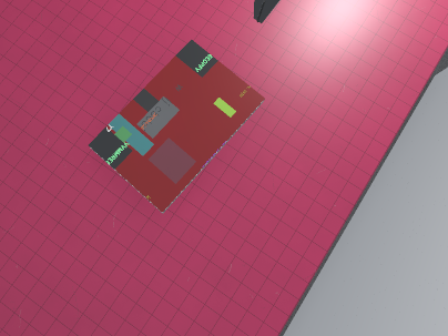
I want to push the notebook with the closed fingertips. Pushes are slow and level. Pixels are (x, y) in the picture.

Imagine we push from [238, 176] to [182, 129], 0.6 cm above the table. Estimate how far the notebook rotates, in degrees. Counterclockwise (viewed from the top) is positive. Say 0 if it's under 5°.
0
